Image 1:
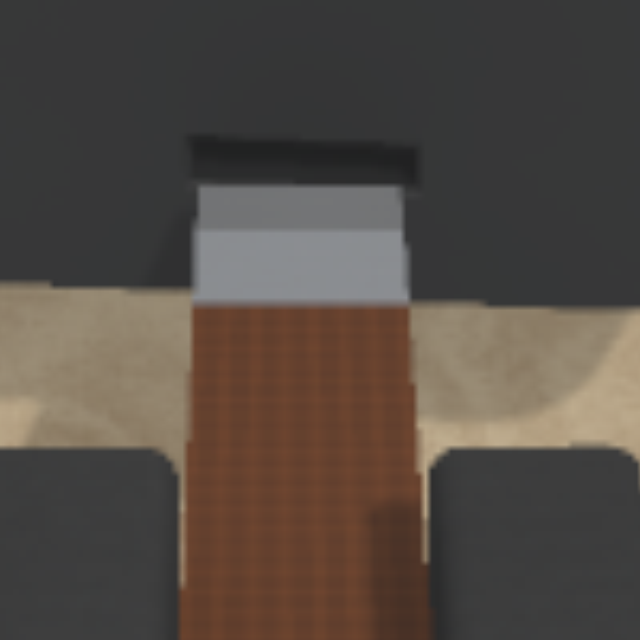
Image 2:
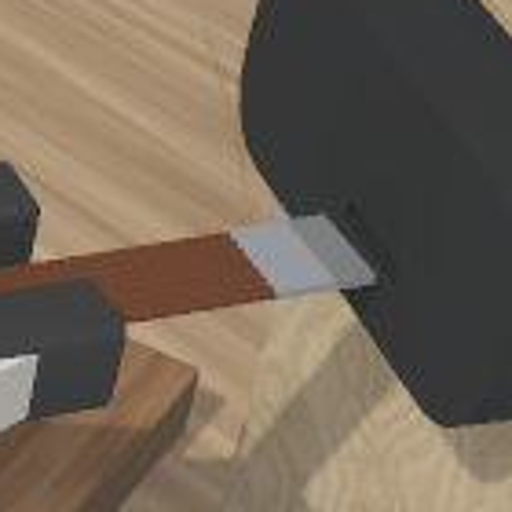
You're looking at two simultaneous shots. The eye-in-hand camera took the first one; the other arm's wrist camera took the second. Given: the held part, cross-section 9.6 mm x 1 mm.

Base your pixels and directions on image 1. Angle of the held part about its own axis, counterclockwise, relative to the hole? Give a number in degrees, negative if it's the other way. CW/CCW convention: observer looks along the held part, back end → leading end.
0.0
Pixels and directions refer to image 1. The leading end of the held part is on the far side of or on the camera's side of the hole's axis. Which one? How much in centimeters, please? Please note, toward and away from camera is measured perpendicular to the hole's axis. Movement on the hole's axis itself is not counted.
far side, 0.05 cm
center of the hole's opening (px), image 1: x=303, y=166
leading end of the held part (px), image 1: x=299, y=194
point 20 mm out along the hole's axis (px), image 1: x=263, y=404
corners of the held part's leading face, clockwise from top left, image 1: x=198, y=186, x=400, y=185, x=400, y=203, x=198, y=204
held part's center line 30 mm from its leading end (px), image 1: x=304, y=593
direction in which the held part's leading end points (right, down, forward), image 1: [0.03, -0.31, 0.95]
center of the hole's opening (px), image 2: x=368, y=242
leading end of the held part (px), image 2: x=348, y=248
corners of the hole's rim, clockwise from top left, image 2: x=346, y=196, x=397, y=267, x=390, y=288, x=340, y=217
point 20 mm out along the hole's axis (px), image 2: x=162, y=262
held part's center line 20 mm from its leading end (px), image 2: x=150, y=281
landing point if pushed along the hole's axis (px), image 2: x=366, y=246
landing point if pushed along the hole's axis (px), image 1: x=302, y=175
